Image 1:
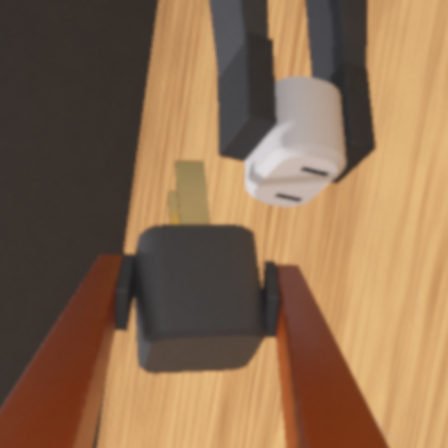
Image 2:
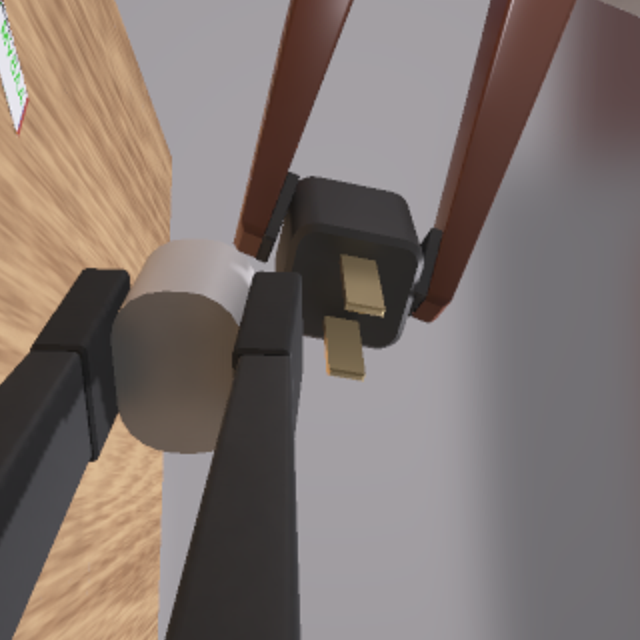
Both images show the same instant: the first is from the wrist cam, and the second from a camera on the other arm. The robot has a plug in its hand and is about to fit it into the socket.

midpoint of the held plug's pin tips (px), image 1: (185, 176)
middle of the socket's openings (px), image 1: (301, 184)
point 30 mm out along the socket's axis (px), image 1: (308, 305)
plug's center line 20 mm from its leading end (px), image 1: (192, 256)
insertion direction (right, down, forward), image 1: [-0.02, -0.90, 0.43]
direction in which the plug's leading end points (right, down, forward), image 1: [-0.11, -0.89, 0.44]
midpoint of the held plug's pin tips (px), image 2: (355, 343)
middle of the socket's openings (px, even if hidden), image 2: (191, 311)
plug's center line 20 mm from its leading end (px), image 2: (348, 285)
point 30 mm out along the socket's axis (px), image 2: (218, 238)
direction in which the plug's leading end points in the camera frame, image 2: [0.05, 0.43, -0.90]
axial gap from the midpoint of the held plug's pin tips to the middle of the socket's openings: 1 mm
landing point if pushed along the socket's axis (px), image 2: (355, 346)
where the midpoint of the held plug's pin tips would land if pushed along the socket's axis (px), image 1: (185, 173)
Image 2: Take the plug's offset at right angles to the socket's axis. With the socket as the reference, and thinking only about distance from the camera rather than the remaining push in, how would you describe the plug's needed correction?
Closer to the camera
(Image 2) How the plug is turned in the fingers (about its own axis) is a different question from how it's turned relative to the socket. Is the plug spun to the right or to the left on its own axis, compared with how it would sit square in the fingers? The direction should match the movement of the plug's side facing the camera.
left
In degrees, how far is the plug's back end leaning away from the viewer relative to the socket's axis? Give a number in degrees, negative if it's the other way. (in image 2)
-2
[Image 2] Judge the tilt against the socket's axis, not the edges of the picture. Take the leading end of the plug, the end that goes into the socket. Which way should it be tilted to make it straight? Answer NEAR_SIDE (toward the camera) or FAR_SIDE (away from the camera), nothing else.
NEAR_SIDE
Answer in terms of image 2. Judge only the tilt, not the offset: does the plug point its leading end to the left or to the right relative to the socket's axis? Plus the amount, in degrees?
5° right
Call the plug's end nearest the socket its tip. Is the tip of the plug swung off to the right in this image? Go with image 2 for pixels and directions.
Yes.
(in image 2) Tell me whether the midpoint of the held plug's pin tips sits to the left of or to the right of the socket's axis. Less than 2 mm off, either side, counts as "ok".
right
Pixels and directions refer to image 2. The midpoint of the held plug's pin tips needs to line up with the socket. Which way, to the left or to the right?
left
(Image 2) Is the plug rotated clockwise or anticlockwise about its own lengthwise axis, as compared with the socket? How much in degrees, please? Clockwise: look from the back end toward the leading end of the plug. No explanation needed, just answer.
13° anticlockwise
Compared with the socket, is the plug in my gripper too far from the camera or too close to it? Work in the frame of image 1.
It's too close to the camera.
